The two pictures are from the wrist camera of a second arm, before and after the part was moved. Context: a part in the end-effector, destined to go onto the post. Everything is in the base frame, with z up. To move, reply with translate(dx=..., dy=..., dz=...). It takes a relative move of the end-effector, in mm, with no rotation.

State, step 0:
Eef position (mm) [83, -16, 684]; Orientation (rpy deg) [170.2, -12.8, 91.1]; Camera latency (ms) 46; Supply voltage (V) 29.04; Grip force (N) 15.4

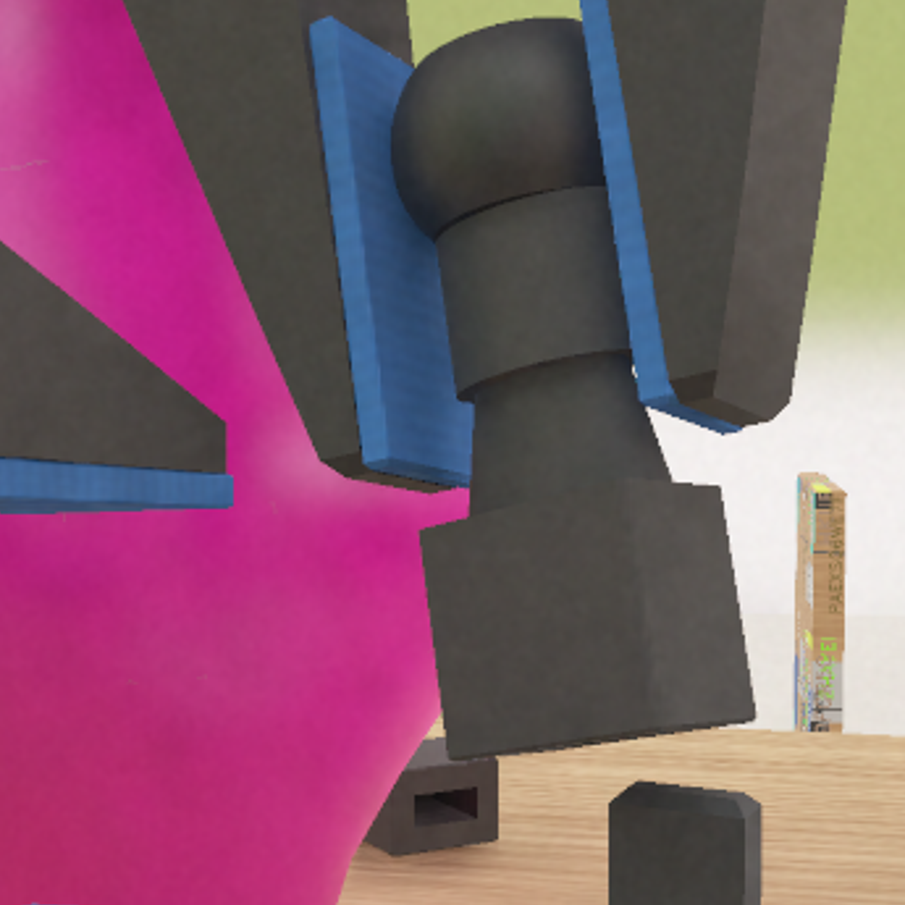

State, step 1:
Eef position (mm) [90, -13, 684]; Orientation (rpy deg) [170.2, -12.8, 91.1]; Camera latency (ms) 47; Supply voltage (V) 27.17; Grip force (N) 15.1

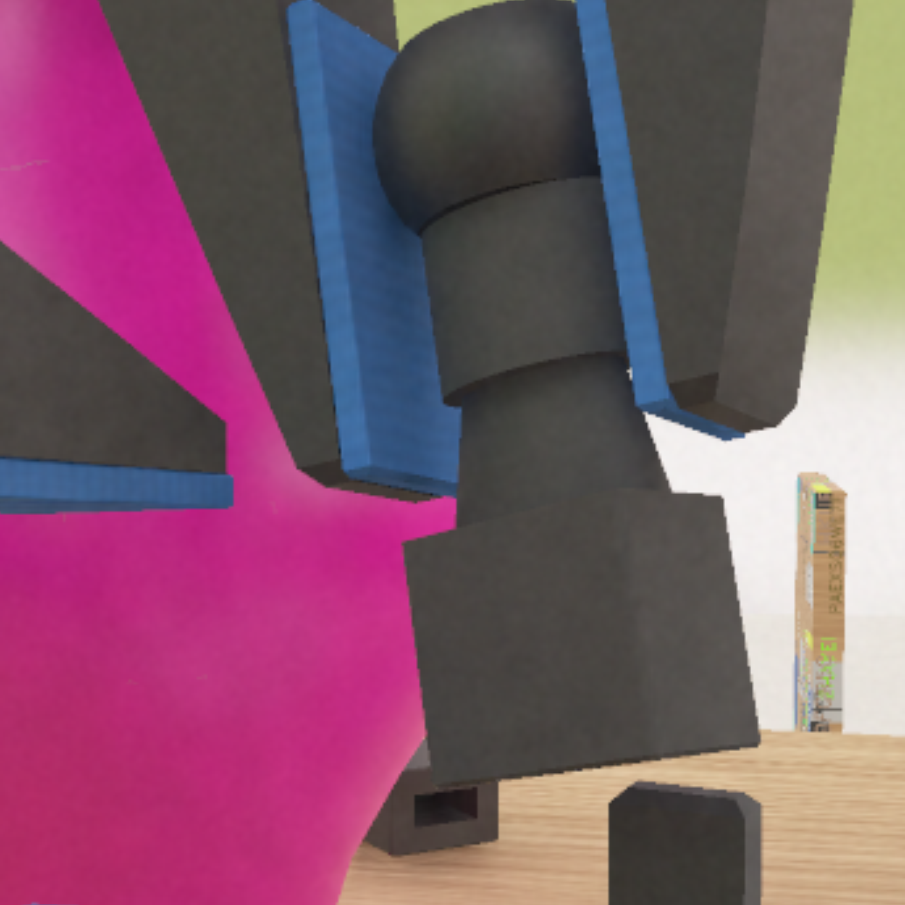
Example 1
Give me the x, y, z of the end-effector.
[90, -13, 684]
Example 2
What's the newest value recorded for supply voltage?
27.17 V
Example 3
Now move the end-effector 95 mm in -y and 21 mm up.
translate(dx=0, dy=-95, dz=21)
